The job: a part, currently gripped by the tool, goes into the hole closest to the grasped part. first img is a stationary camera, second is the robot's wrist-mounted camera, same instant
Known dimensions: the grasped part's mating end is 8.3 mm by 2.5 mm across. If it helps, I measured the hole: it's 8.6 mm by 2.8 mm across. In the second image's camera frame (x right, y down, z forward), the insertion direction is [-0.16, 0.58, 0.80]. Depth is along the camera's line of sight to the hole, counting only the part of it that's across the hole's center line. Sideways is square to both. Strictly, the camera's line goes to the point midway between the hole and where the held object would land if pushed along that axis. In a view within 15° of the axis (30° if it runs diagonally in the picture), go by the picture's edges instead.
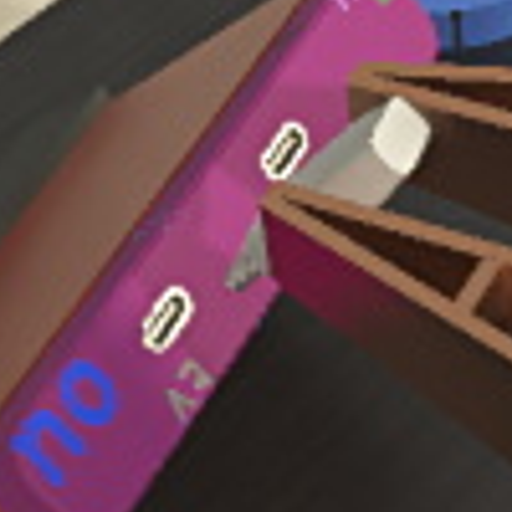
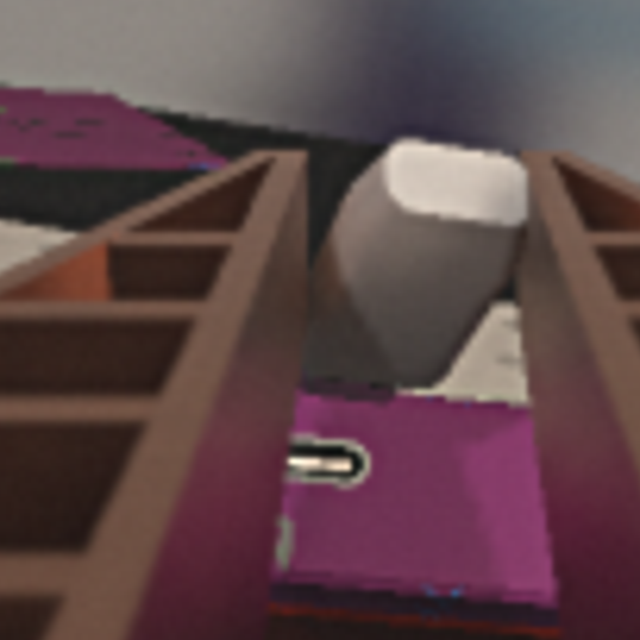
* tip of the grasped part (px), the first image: [241, 268]
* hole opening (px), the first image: [166, 319]
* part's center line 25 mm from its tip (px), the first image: [374, 157]
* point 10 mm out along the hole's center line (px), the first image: [217, 292]
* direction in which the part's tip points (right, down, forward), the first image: [-0.57, 0.41, 0.71]
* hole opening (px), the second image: [314, 460]
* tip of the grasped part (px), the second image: [344, 386]
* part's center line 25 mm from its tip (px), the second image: [438, 219]
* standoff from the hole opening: 15.1 mm
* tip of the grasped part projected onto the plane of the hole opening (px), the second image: [322, 450]
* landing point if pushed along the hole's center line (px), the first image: [163, 310]
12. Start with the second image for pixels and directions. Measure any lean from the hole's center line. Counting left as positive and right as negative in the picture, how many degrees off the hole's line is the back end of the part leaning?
-5°
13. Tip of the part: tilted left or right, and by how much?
Left by 5°
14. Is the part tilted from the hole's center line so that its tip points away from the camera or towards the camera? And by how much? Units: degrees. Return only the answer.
towards, 8 deg
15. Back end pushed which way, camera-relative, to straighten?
Toward the camera.
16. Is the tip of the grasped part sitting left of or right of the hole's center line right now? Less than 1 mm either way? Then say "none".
none
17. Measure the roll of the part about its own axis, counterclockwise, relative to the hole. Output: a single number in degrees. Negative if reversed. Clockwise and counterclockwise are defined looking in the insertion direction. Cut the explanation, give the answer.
2
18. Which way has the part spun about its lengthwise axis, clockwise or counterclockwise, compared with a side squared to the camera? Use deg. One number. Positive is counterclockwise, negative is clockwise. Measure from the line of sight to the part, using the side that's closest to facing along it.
26
